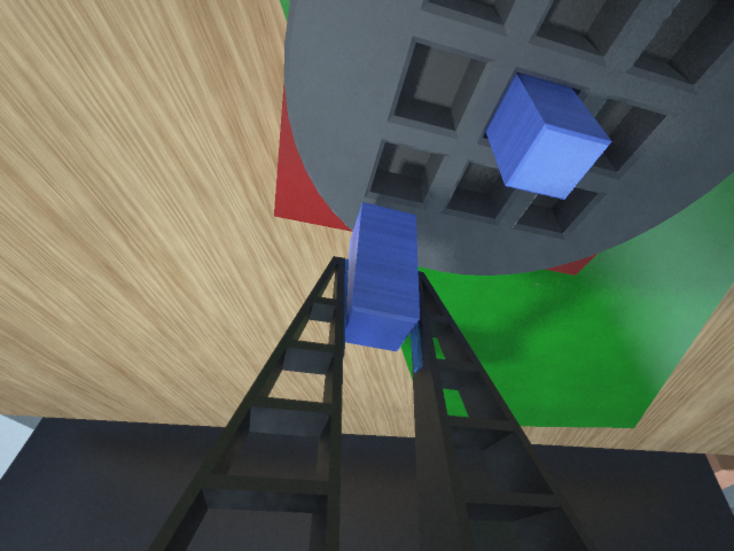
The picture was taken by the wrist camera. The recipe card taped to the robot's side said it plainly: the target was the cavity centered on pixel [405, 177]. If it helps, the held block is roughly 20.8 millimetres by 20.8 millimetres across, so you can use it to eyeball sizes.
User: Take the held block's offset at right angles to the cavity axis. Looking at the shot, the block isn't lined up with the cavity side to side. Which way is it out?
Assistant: Left
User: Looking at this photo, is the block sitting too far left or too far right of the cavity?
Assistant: It's sitting too far left.
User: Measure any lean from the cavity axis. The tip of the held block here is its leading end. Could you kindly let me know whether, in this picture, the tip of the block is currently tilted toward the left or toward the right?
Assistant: The tip is tilted toward the right.
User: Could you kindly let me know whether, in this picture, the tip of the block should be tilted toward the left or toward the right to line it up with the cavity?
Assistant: The tip should be tilted toward the left.
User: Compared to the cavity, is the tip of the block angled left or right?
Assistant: Right.
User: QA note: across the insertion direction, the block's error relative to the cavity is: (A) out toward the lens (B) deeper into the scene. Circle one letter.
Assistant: B
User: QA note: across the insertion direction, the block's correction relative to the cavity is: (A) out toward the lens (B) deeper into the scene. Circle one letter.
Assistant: A
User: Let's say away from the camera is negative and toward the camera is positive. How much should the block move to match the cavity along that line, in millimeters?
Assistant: +11.7 mm
